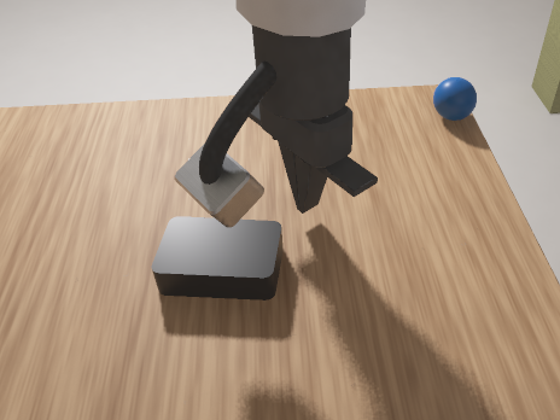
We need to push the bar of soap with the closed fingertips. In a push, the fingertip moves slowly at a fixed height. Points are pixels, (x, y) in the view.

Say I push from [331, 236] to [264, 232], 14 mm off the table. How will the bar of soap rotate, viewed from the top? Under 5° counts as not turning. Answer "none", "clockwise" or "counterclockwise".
counterclockwise
